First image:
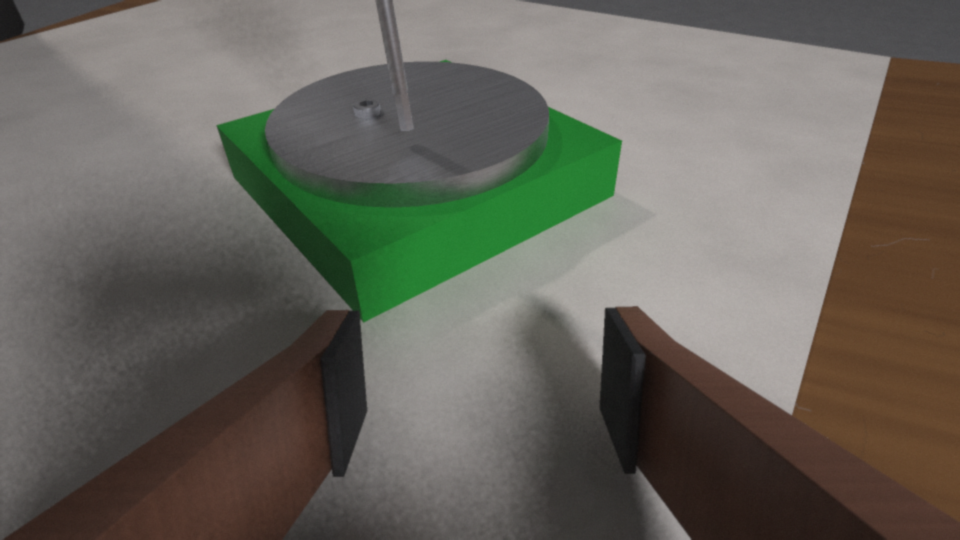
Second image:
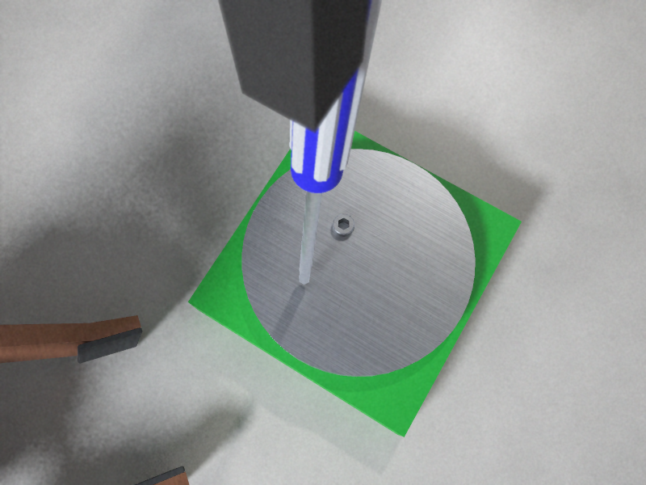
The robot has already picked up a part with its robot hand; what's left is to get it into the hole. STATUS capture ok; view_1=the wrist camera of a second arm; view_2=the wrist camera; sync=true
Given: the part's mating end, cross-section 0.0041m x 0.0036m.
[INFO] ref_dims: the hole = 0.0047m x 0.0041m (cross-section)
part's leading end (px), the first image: (407, 128)
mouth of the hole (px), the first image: (366, 103)
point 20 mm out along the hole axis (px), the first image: (355, 35)
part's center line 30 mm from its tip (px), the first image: (385, 10)
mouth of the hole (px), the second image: (343, 223)
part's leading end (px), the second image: (304, 279)
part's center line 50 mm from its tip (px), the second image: (310, 221)
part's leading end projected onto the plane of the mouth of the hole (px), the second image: (304, 280)
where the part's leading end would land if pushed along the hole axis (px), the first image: (407, 133)

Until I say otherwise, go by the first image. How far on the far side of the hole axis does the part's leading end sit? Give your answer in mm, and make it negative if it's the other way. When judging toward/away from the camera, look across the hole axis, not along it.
-23.2

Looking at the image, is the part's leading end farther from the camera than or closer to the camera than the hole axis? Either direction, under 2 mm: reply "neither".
closer

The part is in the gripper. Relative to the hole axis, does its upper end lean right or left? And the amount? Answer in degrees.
left, 4°

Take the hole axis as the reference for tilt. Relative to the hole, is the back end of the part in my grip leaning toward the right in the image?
No

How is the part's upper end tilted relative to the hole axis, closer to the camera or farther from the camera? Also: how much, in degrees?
farther, 7°

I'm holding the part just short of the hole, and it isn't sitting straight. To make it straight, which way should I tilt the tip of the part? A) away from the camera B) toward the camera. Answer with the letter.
A

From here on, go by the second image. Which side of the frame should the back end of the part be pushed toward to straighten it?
Left
